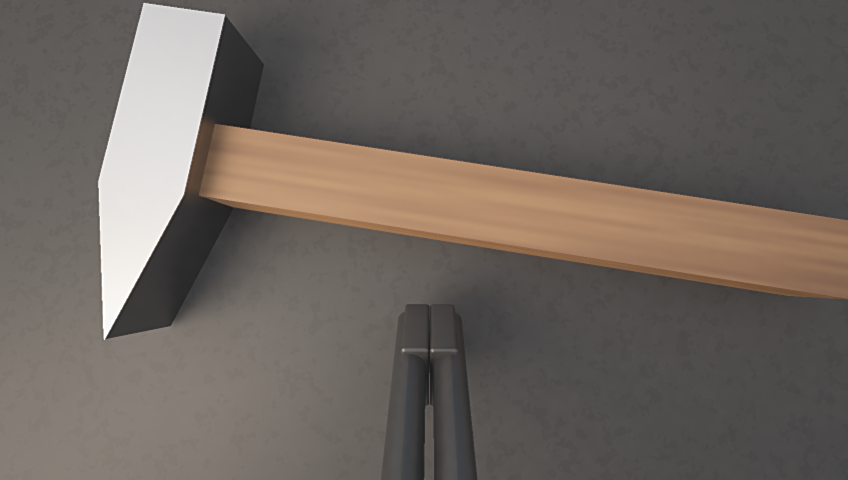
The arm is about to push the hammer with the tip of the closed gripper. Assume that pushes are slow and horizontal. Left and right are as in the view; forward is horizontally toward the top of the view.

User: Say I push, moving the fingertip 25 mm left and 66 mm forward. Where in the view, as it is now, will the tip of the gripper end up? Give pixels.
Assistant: [356, 135]

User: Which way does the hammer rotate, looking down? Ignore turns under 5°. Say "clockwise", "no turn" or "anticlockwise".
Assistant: anticlockwise
